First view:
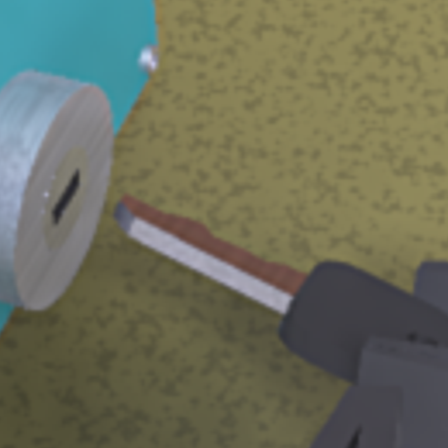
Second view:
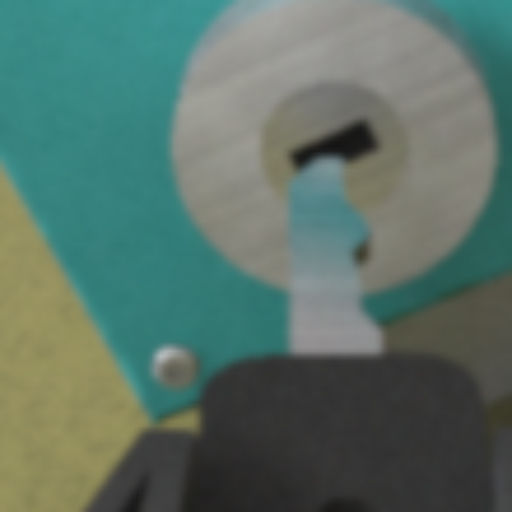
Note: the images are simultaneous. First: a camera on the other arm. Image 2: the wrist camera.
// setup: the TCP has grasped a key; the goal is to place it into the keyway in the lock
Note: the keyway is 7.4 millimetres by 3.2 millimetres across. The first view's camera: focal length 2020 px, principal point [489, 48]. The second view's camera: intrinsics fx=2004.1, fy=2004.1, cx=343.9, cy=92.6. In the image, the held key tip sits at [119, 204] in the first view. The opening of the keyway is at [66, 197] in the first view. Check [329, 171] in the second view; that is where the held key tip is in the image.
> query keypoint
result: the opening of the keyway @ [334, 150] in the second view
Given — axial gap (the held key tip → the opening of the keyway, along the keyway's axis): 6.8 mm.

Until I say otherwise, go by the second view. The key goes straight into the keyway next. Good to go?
No. Swing the key's rear end 2° to the left and 15° toward the viewer, pivoting on its leading end. Twist it 26° anticlockwise, as seen from its rear end. Shift the key 1 mm away from the viewer. Then slide it straight in.
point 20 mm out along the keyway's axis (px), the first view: [225, 237]
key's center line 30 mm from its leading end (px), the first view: [346, 319]
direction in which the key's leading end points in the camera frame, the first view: [-0.90, -0.44, 0.05]
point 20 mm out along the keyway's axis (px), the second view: [333, 250]
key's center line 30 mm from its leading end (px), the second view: [341, 436]
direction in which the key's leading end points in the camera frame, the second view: [-0.03, -0.58, 0.82]
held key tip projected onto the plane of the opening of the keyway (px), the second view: [329, 140]
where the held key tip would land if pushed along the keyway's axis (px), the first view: [65, 191]

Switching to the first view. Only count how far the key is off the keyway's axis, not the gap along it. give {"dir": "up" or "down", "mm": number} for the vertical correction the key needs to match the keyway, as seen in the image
{"dir": "down", "mm": 1}

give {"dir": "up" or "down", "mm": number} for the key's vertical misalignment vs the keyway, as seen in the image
{"dir": "up", "mm": 1}
